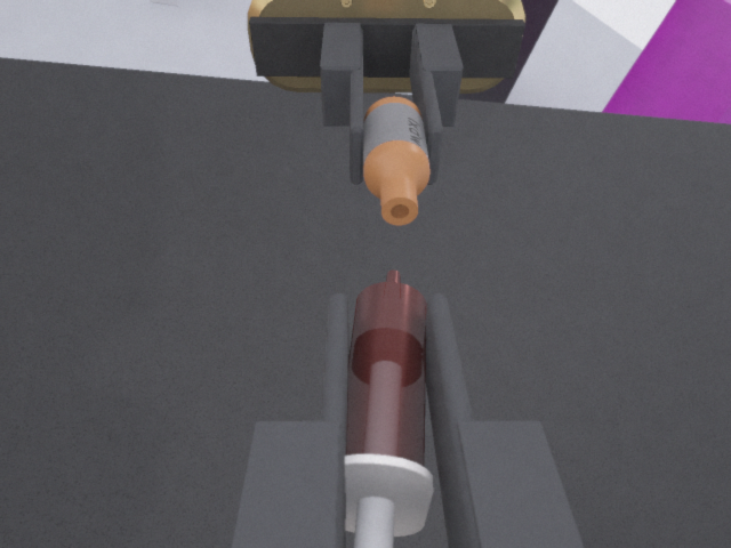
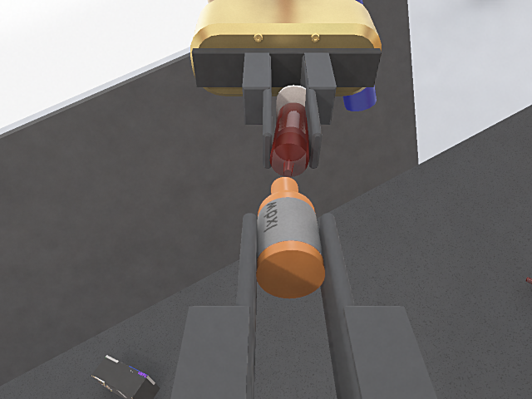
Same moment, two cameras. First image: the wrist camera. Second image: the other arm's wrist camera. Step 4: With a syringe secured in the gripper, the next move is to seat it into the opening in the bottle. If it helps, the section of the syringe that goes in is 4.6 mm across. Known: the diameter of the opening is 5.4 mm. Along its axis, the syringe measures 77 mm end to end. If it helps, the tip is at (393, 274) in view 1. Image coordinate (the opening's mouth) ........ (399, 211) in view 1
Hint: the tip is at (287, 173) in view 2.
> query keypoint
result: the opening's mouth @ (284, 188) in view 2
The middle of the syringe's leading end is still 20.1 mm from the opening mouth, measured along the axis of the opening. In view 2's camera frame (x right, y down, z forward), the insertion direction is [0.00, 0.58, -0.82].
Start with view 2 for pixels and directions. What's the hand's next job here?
Swing the syringe's tail end 6 degrees left, pivoting on its tip. Shift the syringe 1.9 mm left and 5.5 mm toward the camera. Then guide it straight in.
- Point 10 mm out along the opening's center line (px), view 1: (401, 235)
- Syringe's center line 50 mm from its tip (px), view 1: (380, 447)
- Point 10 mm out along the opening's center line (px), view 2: (283, 175)
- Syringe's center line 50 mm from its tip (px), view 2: (292, 125)
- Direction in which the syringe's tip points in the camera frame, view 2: [-0.10, 0.58, -0.81]
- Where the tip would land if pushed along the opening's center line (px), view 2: (290, 199)
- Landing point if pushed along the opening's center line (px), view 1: (390, 225)
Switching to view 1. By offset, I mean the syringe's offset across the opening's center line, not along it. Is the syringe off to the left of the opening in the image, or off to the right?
It's off to the left.
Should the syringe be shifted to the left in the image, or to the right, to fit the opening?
It should be shifted to the right.
